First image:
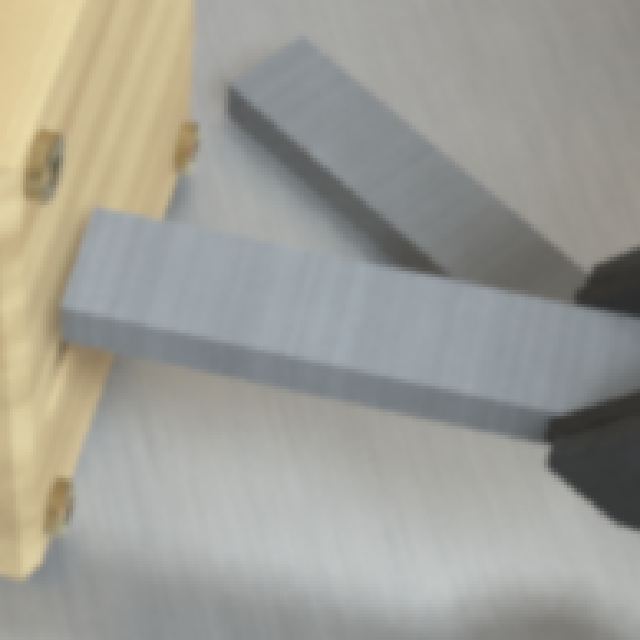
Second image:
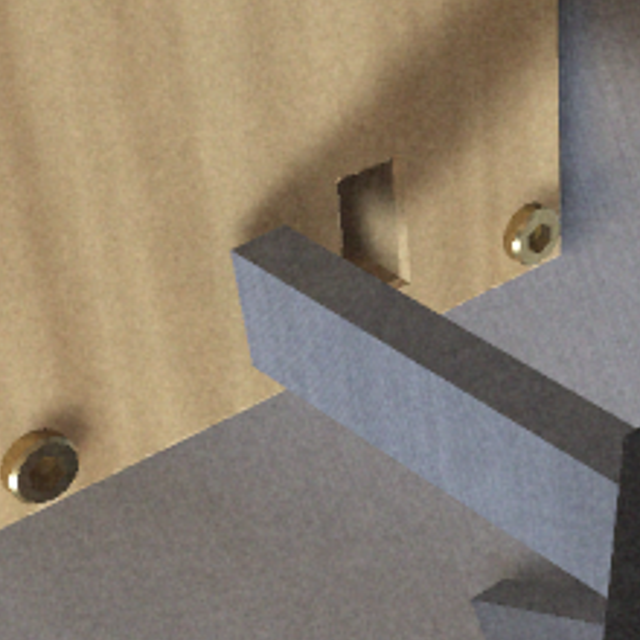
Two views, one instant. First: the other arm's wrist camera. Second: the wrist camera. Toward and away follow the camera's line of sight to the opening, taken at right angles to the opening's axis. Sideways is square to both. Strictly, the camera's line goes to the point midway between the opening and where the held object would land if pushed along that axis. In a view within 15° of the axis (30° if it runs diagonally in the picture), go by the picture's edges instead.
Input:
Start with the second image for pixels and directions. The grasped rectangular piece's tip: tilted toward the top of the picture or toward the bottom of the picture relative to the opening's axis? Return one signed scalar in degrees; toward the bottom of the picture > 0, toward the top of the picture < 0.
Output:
1
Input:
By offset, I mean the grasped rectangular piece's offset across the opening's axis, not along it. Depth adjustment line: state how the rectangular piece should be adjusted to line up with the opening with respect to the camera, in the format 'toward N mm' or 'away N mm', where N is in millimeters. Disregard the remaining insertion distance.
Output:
away 8 mm
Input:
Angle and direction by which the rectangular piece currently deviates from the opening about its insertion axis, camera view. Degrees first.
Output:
3° counterclockwise
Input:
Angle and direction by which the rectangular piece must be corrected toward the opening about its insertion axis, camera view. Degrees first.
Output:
3° clockwise
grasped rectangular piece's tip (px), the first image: (78, 273)
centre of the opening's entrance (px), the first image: (67, 346)
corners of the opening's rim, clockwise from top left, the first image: (85, 278), (86, 316), (50, 414), (48, 378)
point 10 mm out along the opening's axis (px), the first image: (174, 371)
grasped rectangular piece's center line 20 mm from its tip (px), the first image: (305, 321)
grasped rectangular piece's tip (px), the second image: (268, 295)
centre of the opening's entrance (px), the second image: (374, 233)
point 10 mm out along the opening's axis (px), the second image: (453, 280)
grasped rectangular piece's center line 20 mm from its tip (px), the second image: (434, 398)
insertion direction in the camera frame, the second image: [-0.74, -0.43, 0.51]
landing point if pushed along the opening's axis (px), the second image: (258, 289)
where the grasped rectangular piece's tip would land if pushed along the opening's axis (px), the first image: (63, 270)
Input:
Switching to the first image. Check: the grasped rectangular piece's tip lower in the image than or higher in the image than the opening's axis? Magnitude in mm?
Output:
6 mm higher
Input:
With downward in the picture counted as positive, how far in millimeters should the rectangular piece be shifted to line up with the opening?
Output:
+6 mm
